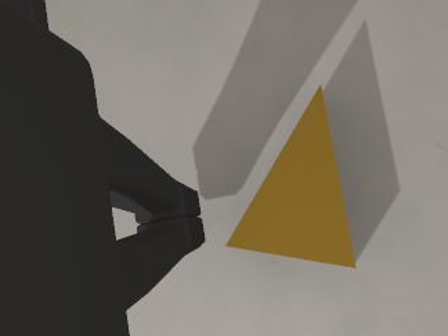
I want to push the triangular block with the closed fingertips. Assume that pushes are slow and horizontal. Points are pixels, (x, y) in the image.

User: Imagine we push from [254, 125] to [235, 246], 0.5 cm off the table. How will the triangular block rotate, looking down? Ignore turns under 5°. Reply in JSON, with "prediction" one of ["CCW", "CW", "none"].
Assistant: {"prediction": "CCW"}
